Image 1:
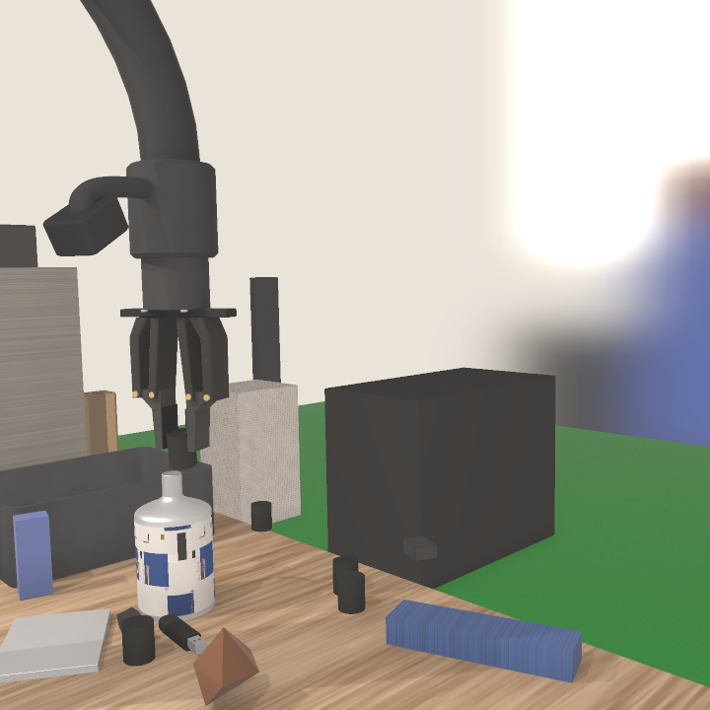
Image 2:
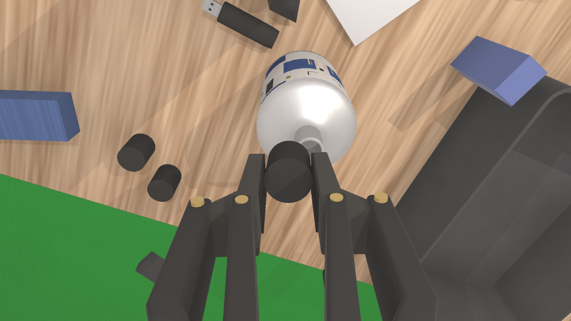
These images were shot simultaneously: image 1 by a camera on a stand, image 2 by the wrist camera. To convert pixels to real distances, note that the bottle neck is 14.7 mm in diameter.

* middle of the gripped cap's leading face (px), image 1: (183, 464)
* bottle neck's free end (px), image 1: (171, 473)
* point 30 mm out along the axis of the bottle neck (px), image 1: (169, 433)
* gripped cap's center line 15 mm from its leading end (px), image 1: (181, 445)
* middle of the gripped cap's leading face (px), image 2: (289, 160)
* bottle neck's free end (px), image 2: (309, 151)
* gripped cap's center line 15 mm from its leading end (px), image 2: (288, 172)
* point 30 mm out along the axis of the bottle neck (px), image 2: (313, 182)
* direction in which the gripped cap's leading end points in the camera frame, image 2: [0.02, -0.35, 0.94]
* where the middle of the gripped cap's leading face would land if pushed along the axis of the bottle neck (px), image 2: (288, 154)
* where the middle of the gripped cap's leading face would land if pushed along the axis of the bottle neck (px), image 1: (184, 473)
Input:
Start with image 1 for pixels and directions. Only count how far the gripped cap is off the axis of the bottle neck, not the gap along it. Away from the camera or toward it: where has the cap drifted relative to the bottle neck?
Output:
Toward it
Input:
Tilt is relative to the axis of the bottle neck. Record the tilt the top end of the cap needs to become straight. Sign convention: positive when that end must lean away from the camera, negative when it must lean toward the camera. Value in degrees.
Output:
7°
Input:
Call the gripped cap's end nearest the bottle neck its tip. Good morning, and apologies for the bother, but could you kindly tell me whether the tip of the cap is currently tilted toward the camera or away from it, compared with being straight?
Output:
Away
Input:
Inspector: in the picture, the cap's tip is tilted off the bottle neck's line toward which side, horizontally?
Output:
Right
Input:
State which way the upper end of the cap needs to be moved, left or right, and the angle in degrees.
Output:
Right, 4 degrees
